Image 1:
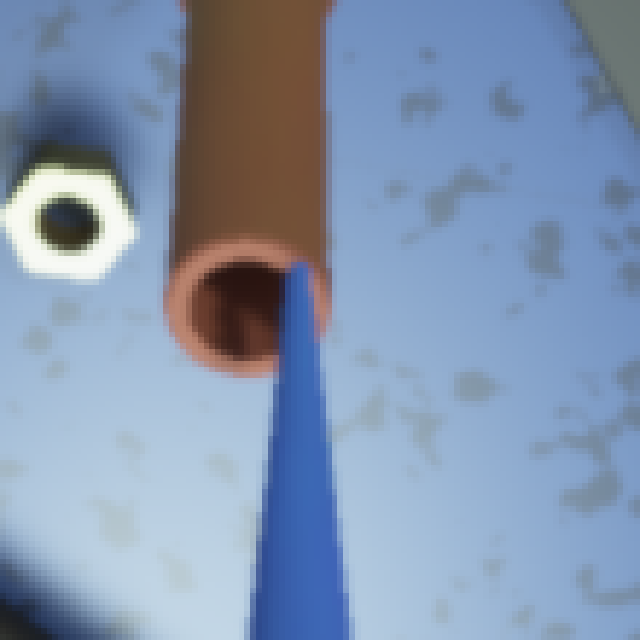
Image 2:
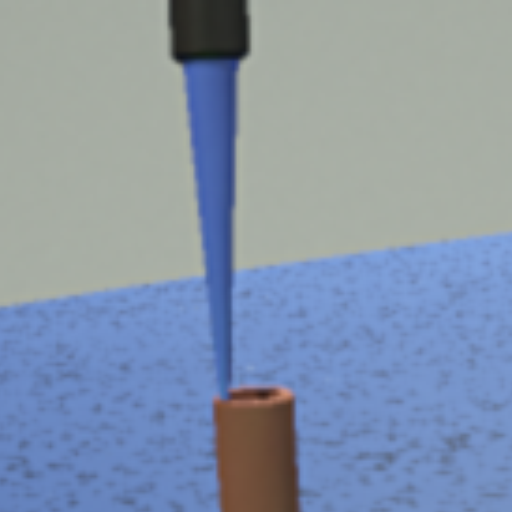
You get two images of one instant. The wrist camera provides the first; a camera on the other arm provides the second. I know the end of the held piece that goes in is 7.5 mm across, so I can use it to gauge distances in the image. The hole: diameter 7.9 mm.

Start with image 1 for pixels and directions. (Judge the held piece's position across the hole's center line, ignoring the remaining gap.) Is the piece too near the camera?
Yes
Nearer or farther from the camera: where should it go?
farther
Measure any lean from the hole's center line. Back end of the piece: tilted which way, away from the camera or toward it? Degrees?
Away from the camera, 5.7°
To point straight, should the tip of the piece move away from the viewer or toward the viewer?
away
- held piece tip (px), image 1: (298, 271)
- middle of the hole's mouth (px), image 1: (246, 310)
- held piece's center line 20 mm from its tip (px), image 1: (299, 470)
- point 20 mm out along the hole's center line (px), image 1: (241, 485)
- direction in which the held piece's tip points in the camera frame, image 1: [0.00, -0.72, 0.69]
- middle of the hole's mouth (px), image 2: (253, 394)
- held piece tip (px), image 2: (224, 398)
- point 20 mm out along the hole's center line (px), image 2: (245, 249)
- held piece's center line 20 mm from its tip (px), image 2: (218, 250)
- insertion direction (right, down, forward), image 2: [0.04, 0.97, 0.26]
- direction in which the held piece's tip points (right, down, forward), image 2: [0.04, 0.99, 0.16]
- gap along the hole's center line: 0 mm
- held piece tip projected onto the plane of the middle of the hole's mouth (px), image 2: (225, 400)
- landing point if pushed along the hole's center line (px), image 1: (298, 269)
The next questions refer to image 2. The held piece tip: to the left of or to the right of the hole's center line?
left
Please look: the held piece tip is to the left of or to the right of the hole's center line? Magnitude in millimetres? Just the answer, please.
4 mm left
